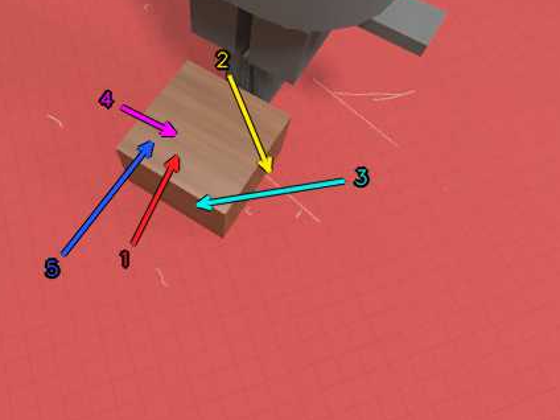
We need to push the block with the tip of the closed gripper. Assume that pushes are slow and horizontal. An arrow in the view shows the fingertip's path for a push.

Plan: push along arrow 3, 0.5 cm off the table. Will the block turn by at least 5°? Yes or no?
Yes

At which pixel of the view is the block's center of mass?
(205, 150)
